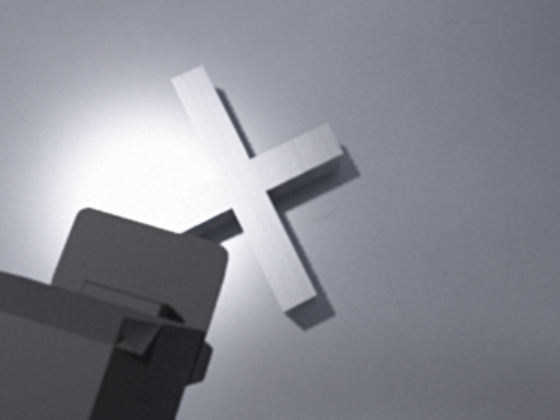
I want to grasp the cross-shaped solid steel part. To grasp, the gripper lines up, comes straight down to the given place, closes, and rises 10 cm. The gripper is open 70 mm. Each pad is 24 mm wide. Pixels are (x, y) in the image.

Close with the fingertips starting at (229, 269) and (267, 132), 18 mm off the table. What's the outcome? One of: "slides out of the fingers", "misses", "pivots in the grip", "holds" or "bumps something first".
holds
